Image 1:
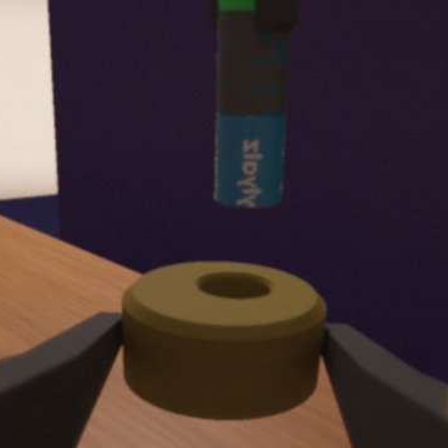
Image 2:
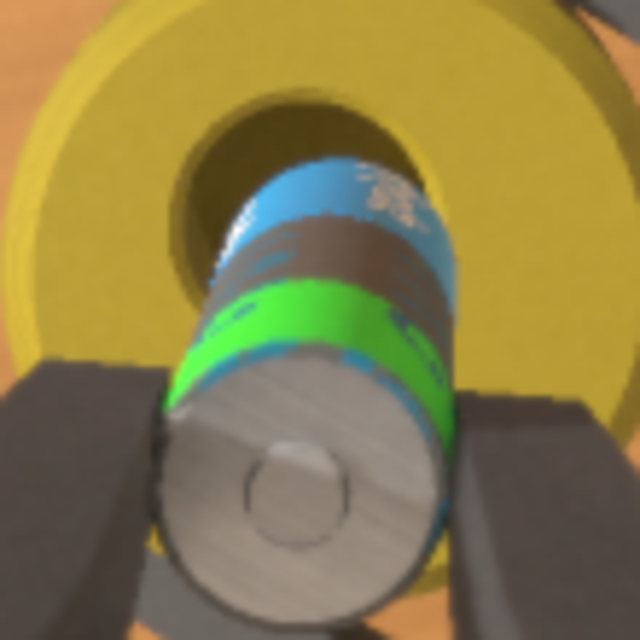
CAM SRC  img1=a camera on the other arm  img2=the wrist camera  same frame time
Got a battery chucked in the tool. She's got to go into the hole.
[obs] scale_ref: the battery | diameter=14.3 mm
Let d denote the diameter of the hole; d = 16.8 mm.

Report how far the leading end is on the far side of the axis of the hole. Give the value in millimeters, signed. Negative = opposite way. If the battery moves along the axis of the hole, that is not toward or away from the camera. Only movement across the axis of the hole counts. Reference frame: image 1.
-2
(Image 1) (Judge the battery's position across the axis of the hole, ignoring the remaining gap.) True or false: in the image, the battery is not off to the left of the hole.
True
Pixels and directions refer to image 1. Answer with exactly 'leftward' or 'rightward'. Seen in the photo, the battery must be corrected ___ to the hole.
leftward
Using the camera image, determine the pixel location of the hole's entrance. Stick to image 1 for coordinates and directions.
(234, 284)
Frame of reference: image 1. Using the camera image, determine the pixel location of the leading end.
(247, 201)
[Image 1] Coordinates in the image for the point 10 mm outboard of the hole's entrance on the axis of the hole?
(237, 242)
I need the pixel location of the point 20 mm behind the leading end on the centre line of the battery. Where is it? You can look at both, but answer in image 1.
(251, 102)
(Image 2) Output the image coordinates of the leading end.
(339, 276)
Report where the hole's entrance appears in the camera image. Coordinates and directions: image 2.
(306, 229)
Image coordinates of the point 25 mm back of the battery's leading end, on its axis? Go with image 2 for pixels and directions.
(321, 369)
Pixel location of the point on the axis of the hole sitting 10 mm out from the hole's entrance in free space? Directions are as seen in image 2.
(303, 256)
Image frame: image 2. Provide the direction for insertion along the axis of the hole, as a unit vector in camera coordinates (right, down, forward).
[0.04, -0.35, 0.94]
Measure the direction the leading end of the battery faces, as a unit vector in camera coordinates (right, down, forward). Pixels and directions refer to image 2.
[0.07, -0.36, 0.93]
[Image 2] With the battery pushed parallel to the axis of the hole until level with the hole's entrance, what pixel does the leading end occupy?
(342, 220)
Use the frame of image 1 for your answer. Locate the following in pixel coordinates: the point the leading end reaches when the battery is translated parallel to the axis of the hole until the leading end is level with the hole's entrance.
(242, 287)
